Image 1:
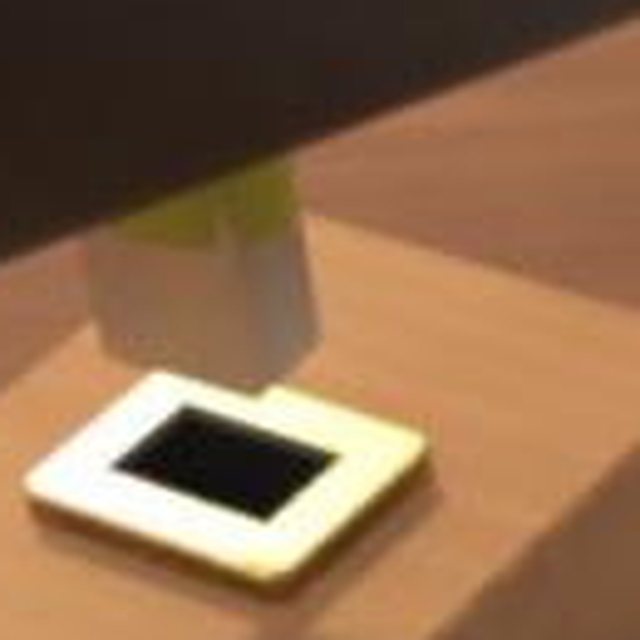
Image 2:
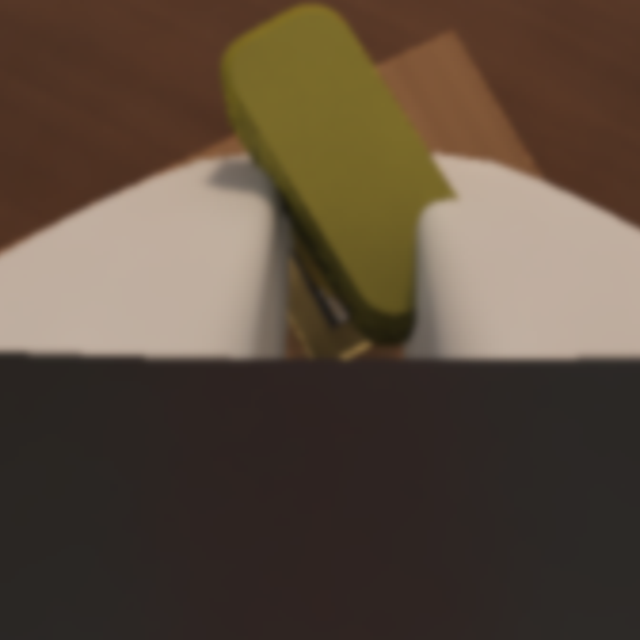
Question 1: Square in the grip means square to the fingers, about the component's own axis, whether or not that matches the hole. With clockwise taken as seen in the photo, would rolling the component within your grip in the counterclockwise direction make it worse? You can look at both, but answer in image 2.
Yes
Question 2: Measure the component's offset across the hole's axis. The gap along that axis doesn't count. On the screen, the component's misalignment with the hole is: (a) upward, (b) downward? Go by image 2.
(b) downward
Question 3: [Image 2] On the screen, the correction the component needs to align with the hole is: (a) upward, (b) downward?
(a) upward
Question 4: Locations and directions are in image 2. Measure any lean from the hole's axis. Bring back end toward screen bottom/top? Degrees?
Toward screen top, 2°
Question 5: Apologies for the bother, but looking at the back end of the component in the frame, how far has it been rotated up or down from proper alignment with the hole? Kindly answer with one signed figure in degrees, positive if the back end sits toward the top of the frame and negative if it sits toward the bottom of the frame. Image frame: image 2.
-2°
